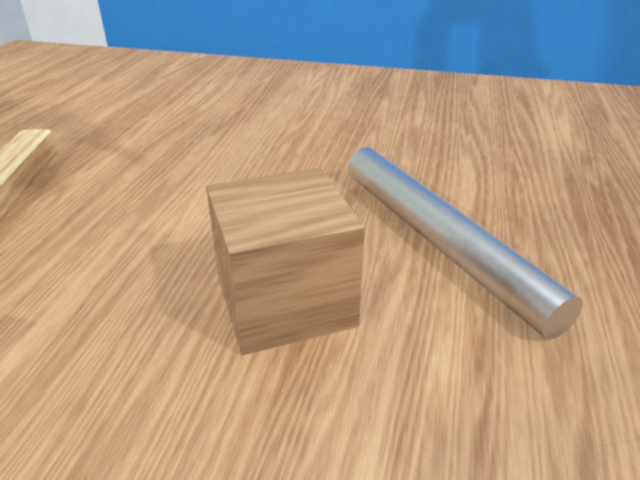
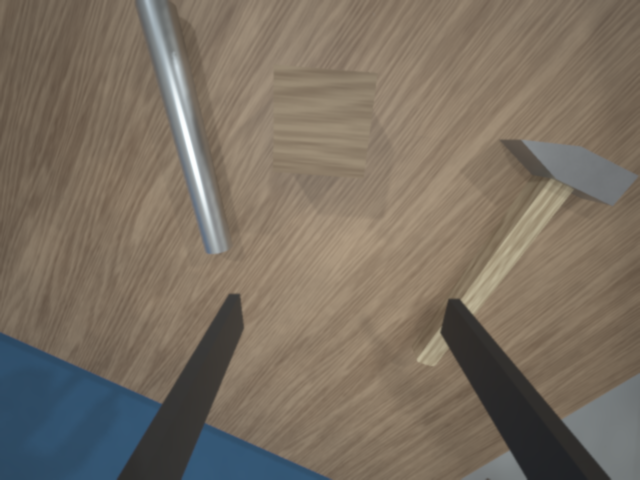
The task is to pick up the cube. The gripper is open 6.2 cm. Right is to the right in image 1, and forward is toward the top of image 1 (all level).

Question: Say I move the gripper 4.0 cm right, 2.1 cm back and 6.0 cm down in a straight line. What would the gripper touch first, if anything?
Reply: Nothing
